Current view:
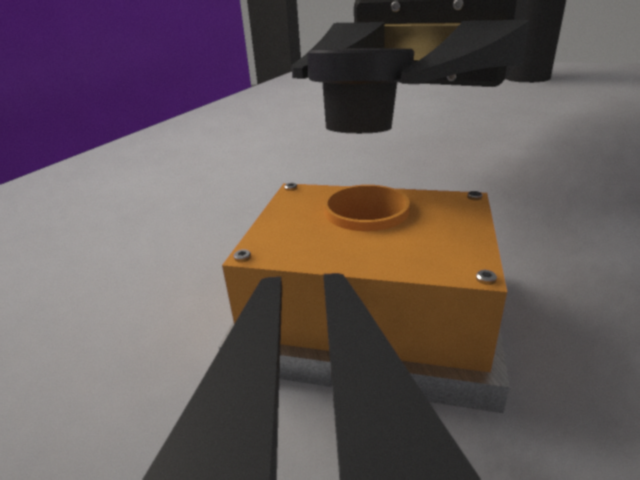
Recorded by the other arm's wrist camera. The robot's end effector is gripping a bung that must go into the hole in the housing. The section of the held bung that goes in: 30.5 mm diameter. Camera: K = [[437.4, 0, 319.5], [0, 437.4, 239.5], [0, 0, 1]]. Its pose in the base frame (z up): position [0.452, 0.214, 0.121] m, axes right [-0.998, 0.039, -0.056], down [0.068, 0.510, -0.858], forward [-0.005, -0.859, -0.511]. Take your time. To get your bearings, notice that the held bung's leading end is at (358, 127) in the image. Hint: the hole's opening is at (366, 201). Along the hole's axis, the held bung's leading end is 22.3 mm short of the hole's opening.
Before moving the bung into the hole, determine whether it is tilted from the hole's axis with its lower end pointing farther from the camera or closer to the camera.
closer

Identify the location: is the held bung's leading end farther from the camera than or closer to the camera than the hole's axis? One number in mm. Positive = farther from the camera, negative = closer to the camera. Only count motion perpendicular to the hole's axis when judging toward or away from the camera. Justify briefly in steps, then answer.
Lower end at (358, 127), hole at (366, 201)
Gap along the axis ≈ 22.3 mm
Pushed straight in, it lands at (359, 175)
Its miss has a component of 25.7 px farther from the camera
Scale that way ≈ 0.96 px/mm
Offset = 25.7 / 0.96 = 26.8 mm
So: +26.8

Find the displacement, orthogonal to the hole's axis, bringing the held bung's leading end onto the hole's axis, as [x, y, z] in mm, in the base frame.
[0.2, 26.9, 0.0]

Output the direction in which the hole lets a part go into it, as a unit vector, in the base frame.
[0.00, 0.00, -1.00]

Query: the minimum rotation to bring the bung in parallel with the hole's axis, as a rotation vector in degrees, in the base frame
[-6, 3, 0]
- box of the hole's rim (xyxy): [327, 185, 405, 220]
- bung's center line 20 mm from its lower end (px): (359, 78)
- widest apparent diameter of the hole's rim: 78 px
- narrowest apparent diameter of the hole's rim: 34 px
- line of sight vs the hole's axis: 64°
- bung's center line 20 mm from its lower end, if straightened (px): (358, 78)
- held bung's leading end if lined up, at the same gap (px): (366, 148)
